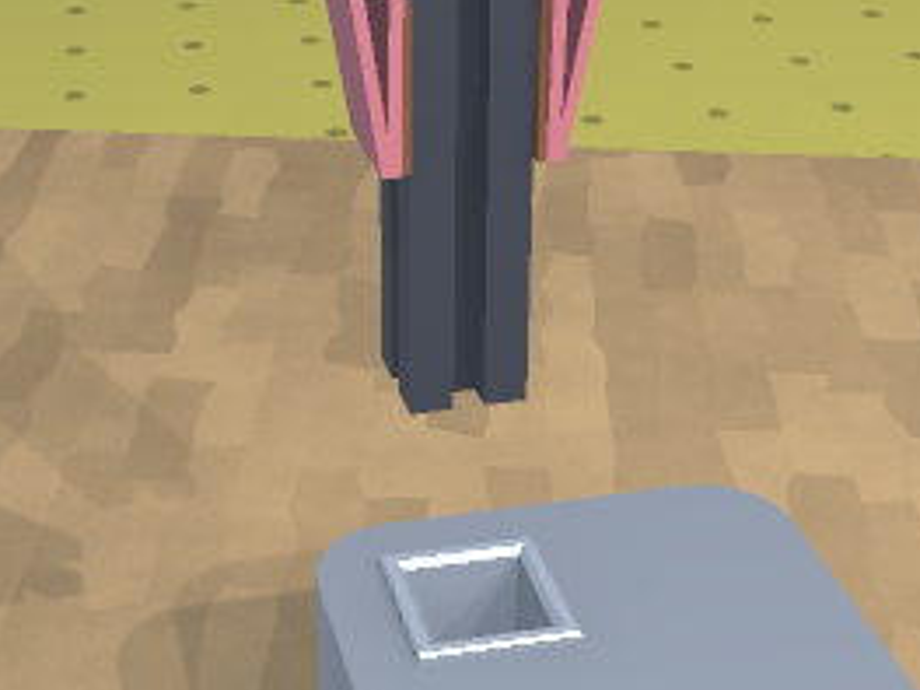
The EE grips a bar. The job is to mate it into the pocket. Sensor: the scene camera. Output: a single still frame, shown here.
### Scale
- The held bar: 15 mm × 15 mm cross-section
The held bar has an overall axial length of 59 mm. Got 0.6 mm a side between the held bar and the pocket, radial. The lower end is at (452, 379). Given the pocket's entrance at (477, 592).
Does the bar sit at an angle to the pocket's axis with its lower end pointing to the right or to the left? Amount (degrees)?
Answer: 1° right
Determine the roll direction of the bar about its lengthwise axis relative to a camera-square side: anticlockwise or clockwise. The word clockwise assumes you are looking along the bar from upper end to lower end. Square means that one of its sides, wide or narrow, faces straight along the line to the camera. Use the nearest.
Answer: Anticlockwise
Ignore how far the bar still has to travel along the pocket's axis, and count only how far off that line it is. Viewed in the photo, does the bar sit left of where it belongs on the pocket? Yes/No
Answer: Yes
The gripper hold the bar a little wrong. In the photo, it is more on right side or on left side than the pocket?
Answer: Left side
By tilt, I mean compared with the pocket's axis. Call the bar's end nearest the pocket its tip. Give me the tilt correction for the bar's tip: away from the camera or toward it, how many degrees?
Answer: Away from the camera, 2°
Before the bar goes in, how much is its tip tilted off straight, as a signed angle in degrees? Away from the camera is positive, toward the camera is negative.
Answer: -2°
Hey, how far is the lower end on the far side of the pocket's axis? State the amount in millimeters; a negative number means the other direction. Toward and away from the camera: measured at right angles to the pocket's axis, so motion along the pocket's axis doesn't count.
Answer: 6
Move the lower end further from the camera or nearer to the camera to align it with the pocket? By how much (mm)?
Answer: 6 mm nearer
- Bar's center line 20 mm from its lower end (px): (453, 236)
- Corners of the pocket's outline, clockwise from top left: (404, 564), (518, 549), (555, 622), (434, 639)
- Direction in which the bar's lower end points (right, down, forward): [0.02, 0.89, 0.46]
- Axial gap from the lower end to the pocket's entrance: 29 mm
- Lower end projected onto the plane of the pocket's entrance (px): (447, 563)
